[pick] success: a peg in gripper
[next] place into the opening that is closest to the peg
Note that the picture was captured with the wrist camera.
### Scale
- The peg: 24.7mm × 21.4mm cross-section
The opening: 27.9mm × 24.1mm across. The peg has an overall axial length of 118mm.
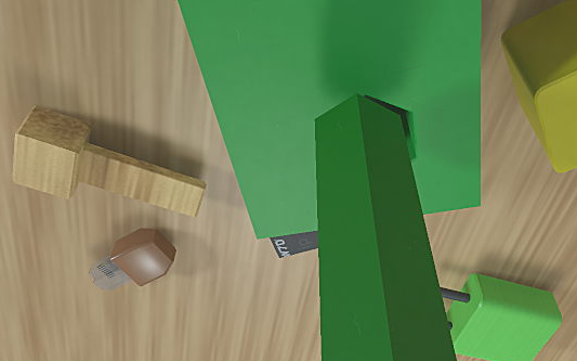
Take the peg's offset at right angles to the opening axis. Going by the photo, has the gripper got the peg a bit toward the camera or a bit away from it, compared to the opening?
A bit toward the camera, 10.1 mm.

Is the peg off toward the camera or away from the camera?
toward the camera

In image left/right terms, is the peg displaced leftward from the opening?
Yes

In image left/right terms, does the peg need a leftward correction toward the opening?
No

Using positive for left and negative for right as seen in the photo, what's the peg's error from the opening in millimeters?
+3.8 mm

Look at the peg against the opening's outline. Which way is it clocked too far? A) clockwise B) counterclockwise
A

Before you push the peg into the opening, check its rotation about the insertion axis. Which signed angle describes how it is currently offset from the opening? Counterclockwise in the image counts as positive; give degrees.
-6°
